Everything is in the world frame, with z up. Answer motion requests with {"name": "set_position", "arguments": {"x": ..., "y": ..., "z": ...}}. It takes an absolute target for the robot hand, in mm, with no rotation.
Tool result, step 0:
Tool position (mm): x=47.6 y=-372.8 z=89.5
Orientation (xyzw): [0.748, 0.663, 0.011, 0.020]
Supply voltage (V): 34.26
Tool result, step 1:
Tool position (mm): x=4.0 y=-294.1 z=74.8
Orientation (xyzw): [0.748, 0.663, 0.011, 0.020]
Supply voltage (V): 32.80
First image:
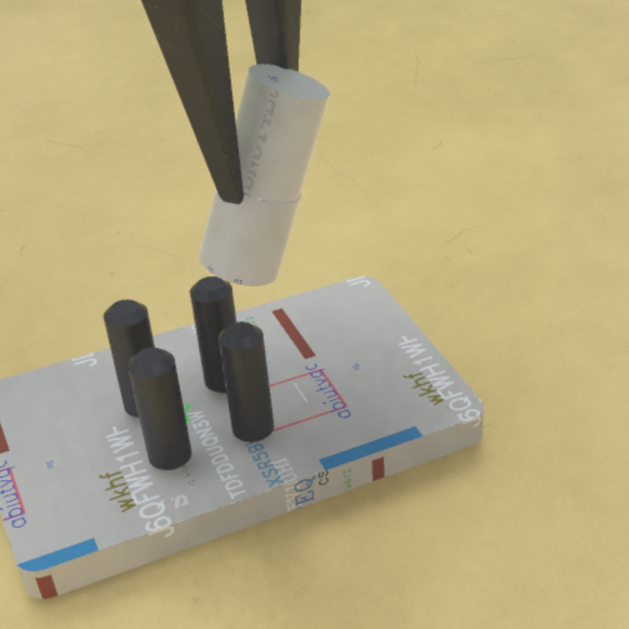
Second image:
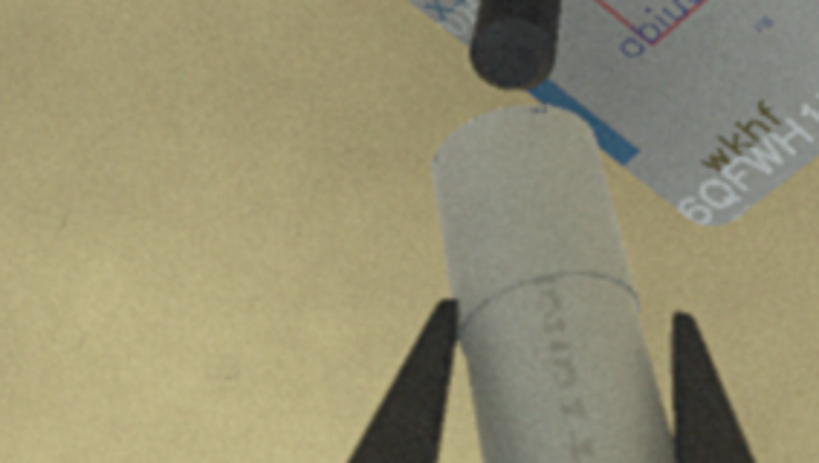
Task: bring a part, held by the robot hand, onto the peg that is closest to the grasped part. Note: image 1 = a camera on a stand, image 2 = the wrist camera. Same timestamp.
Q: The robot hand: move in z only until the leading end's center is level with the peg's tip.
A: {"name": "set_position", "arguments": {"x": 4.0, "y": -294.1, "z": 57.2}}

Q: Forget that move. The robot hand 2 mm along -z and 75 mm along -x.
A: {"name": "set_position", "arguments": {"x": -71.0, "y": -294.1, "z": 72.8}}
